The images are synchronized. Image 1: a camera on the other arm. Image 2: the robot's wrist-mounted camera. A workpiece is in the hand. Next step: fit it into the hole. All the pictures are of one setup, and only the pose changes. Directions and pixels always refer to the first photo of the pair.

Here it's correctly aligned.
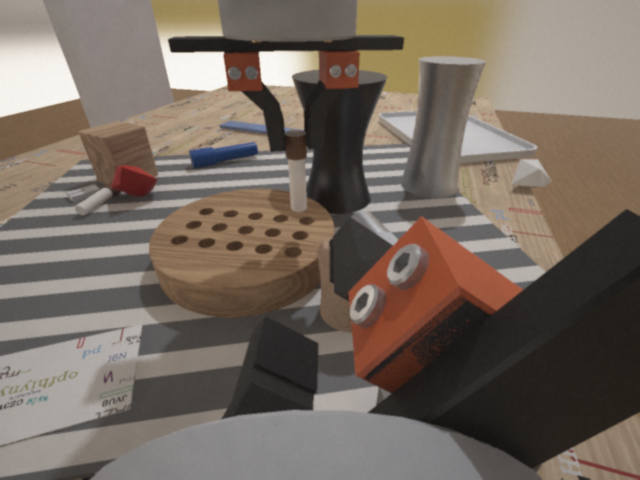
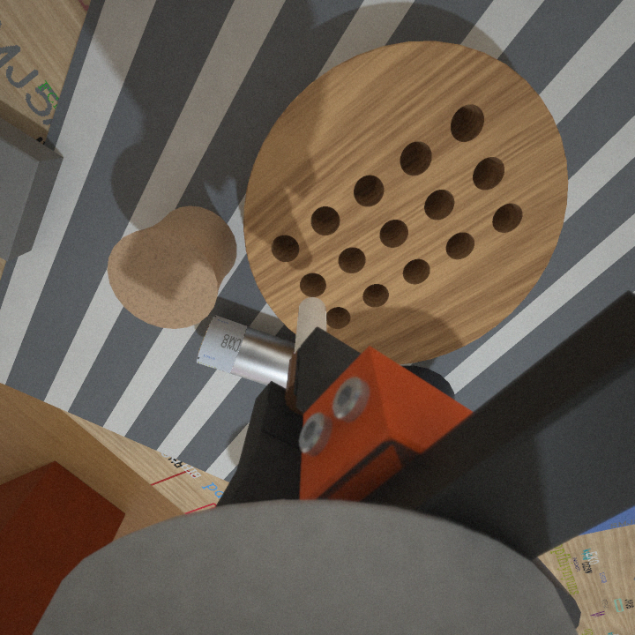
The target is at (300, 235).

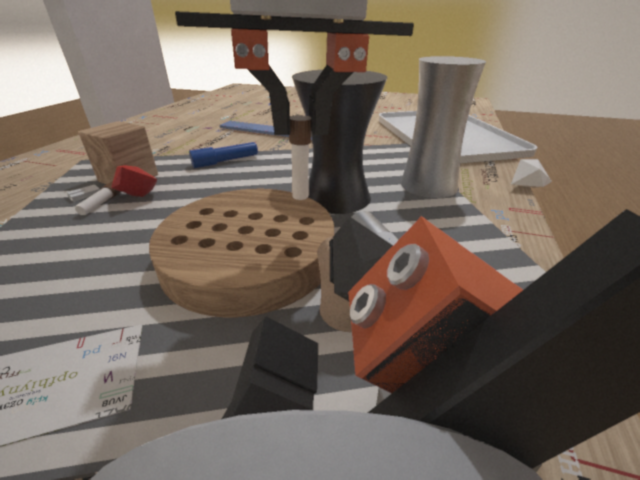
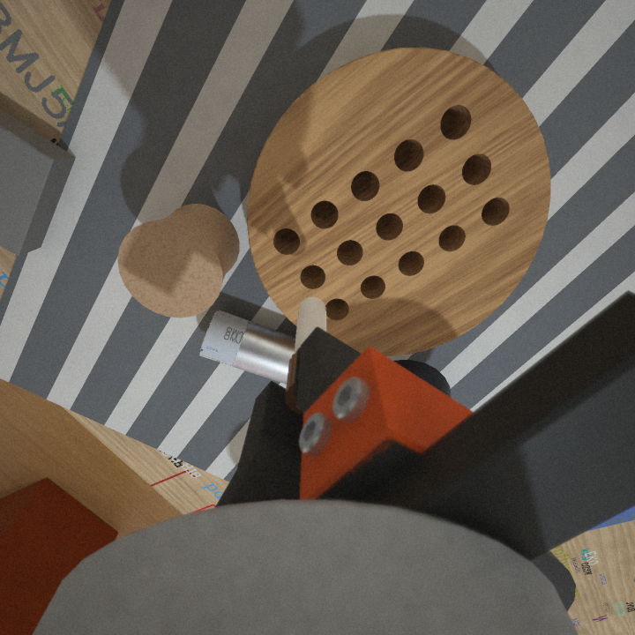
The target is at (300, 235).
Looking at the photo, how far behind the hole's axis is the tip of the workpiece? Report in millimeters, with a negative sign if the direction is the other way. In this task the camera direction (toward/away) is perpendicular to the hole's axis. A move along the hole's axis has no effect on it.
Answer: +0.7

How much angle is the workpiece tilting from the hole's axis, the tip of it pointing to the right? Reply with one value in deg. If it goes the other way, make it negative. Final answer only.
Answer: -2

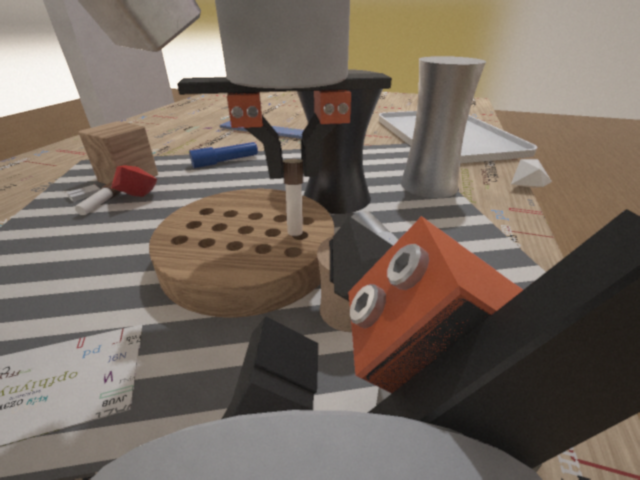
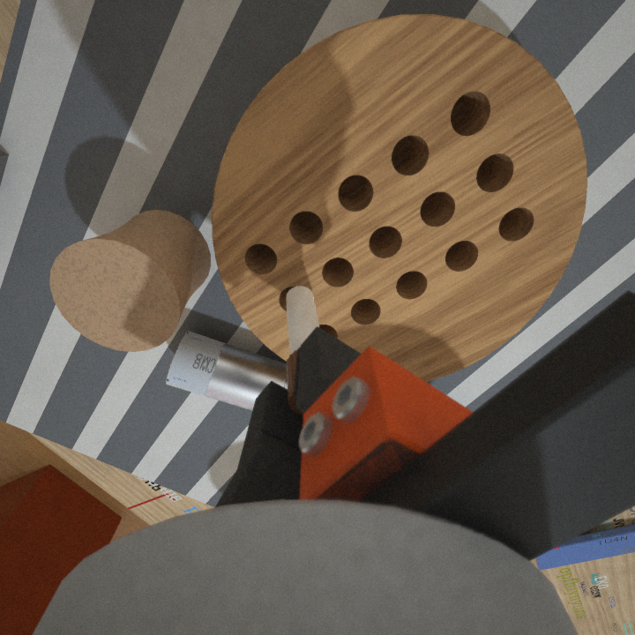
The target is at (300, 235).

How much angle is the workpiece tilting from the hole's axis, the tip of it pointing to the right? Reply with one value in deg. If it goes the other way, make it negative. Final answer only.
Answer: -1

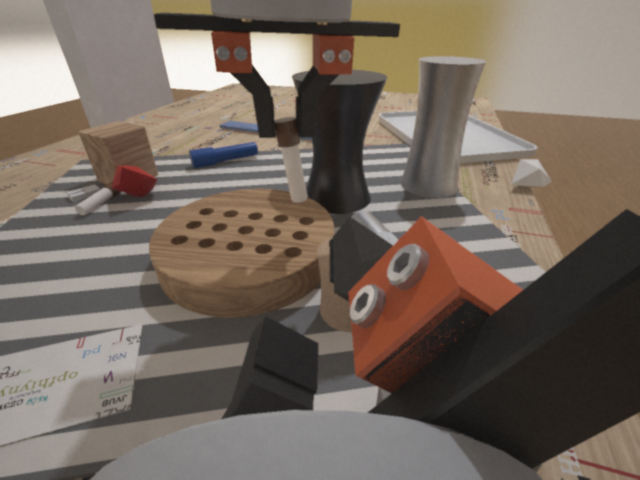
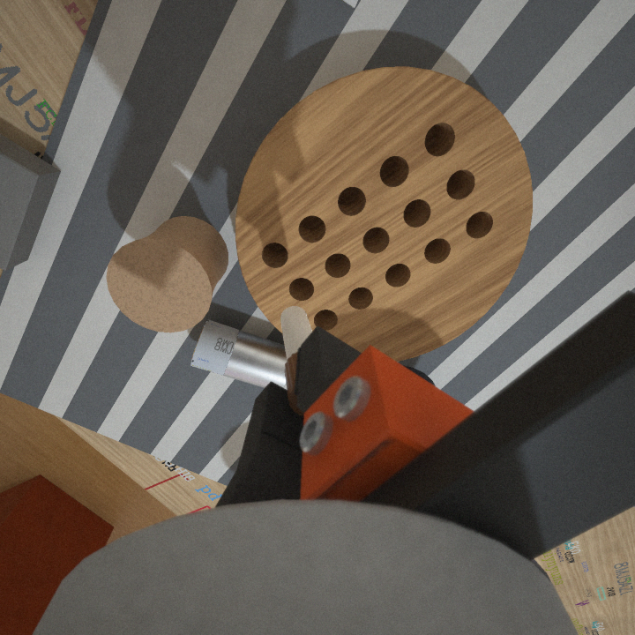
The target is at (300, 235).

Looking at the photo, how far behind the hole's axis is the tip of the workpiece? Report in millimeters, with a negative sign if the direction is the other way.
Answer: -3.2

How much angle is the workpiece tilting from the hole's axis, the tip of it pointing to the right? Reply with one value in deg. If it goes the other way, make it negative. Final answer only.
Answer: +7

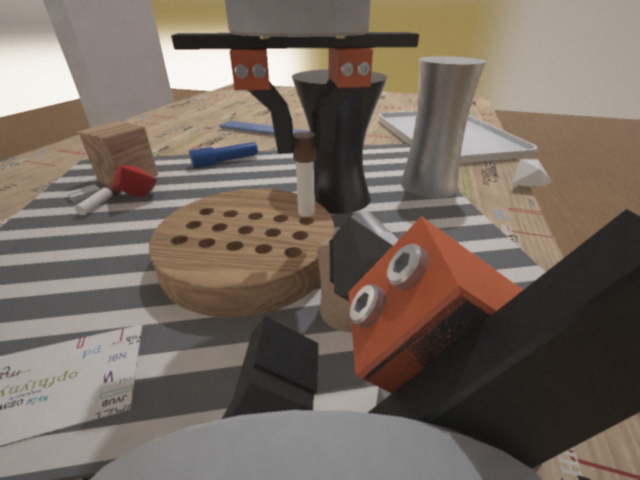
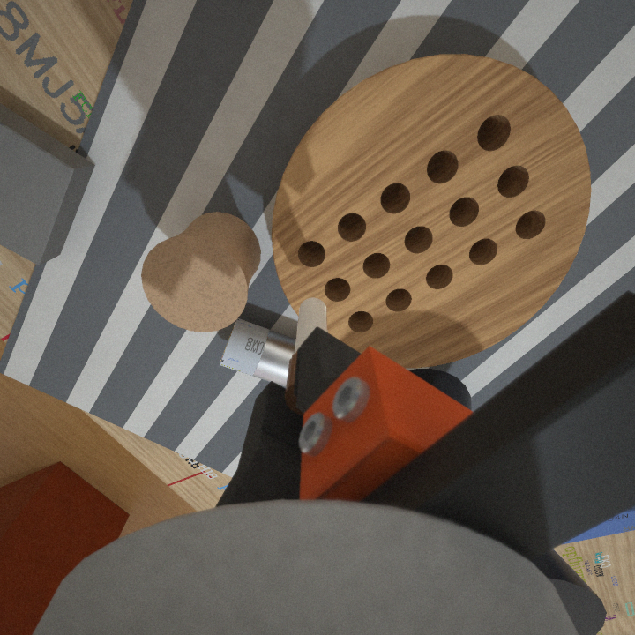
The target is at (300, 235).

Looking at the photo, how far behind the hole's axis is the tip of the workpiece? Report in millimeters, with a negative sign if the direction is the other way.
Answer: -9.7

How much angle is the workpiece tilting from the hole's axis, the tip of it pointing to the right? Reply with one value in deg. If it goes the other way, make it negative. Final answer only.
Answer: 0
